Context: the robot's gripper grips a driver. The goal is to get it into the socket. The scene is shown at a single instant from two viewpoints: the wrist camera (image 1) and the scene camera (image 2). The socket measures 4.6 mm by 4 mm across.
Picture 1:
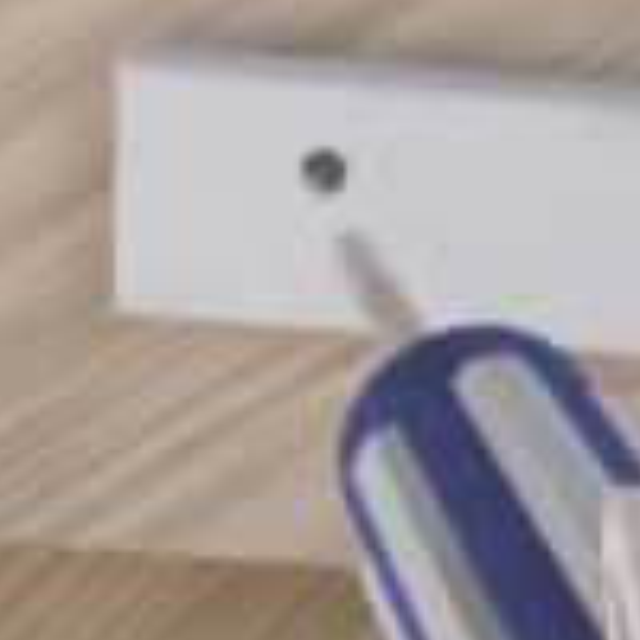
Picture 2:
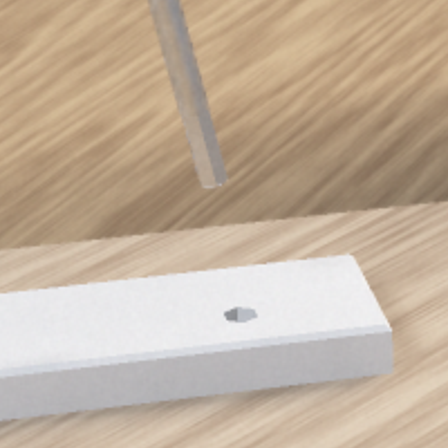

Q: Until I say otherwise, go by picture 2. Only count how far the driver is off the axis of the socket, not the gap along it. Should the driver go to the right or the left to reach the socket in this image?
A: The right

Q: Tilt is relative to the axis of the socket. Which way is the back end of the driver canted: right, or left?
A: It's canted left.
